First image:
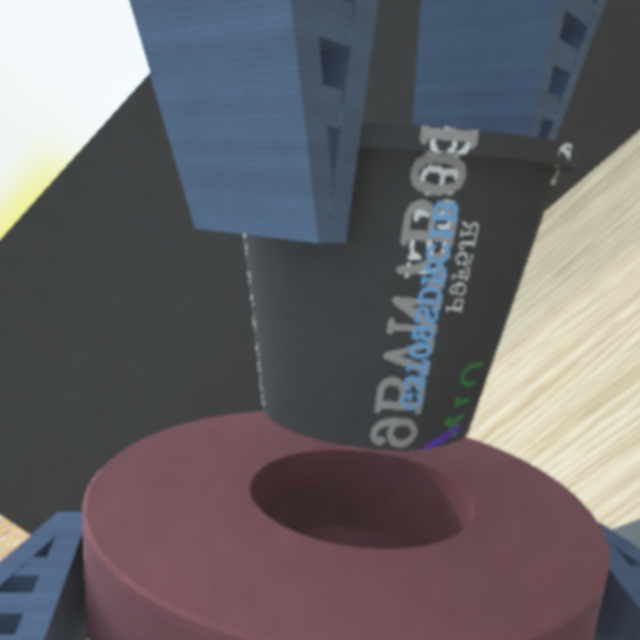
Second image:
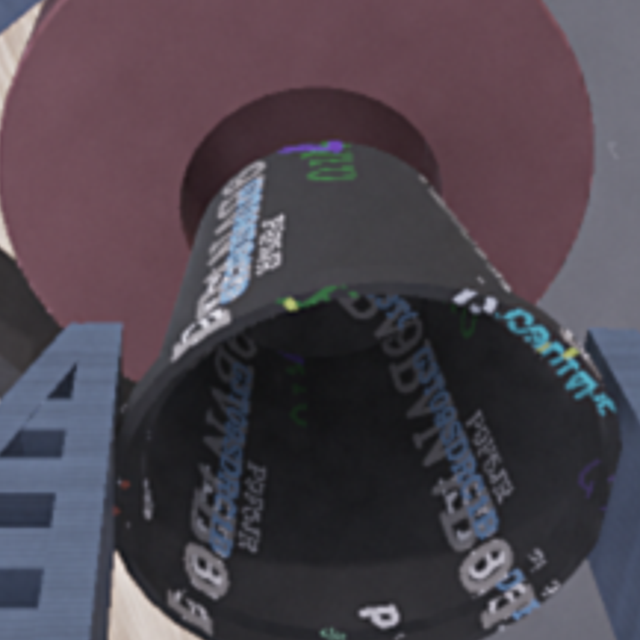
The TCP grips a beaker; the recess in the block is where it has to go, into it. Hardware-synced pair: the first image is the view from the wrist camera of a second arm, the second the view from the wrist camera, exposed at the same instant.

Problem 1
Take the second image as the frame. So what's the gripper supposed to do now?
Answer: It's lined up and straight, so push it straight in.
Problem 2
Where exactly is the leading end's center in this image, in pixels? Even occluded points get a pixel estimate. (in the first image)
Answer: (365, 412)
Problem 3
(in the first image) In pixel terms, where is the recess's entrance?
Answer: (360, 491)
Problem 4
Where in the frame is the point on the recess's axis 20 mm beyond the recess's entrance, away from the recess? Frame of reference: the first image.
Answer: (374, 341)
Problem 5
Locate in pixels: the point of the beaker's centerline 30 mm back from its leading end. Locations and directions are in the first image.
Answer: (392, 161)
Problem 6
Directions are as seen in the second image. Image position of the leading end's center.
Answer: (323, 255)
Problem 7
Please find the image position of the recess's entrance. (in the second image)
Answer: (312, 206)
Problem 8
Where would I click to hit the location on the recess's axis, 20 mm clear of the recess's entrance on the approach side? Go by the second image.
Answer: (326, 318)
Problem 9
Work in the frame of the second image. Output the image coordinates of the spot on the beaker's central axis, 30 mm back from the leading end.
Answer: (363, 476)
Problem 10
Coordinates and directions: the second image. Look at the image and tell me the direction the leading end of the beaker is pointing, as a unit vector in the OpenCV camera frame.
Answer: [-0.07, -0.44, 0.89]
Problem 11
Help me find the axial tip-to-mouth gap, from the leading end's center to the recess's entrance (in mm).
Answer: 10.6 mm
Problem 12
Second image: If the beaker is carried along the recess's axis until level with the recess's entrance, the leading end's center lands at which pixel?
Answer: (316, 201)
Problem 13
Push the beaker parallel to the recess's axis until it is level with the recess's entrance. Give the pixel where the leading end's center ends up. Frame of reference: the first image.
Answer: (357, 489)
